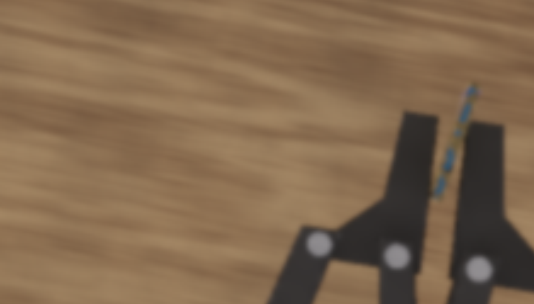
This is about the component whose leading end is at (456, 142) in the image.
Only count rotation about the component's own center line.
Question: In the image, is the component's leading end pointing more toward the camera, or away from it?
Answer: Toward

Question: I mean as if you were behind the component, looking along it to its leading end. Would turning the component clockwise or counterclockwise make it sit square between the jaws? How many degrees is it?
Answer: 11° clockwise

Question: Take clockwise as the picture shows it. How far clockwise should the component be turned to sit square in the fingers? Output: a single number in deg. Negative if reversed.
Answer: -11
